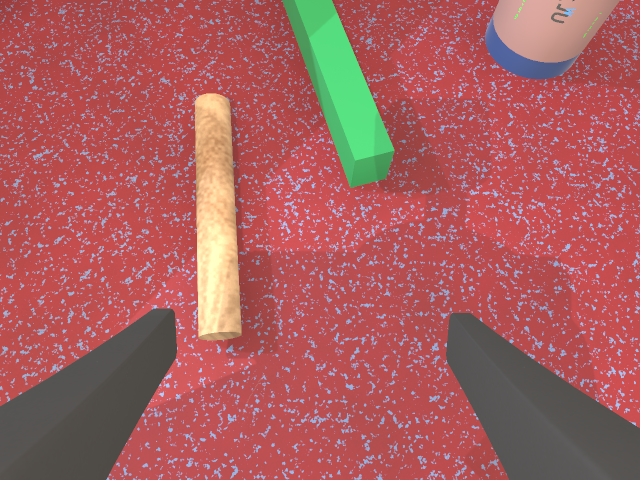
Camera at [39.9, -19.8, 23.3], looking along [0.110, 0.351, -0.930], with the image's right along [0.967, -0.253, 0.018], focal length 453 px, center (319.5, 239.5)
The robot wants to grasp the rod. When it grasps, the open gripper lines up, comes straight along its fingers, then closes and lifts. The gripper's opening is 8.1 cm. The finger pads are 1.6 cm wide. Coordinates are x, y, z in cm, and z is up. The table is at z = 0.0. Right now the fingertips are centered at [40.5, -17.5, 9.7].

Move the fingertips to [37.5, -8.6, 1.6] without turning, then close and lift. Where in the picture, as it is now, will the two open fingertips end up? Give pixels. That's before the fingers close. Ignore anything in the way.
[136, 209] and [290, 212]

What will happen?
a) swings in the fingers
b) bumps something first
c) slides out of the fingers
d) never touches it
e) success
e
